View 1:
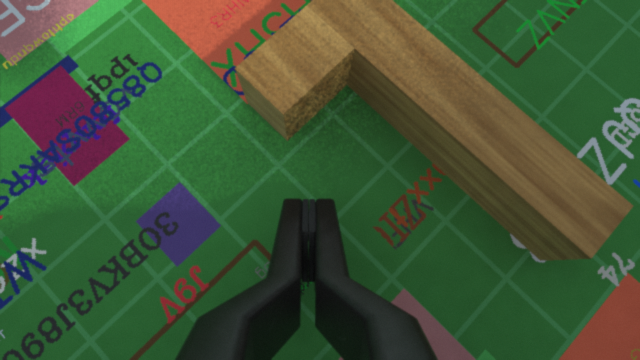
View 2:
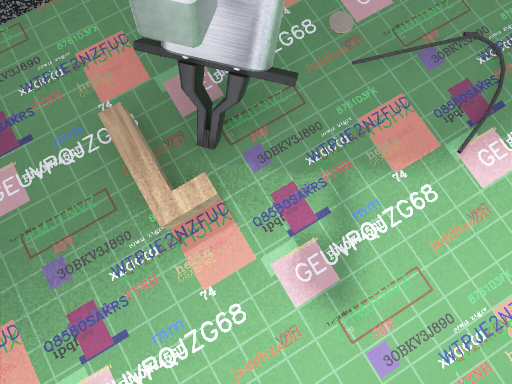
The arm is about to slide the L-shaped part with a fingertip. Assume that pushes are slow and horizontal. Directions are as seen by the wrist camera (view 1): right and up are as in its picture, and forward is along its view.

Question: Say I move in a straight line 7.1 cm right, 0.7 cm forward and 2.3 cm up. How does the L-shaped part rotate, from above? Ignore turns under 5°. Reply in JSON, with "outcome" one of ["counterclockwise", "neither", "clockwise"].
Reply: {"outcome": "counterclockwise"}
